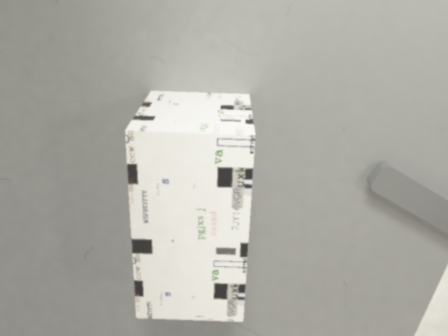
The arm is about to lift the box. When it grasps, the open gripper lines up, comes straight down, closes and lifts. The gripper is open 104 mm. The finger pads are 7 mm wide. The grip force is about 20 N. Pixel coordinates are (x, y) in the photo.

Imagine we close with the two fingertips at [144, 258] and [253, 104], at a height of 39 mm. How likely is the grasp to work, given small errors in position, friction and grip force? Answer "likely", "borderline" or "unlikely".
unlikely
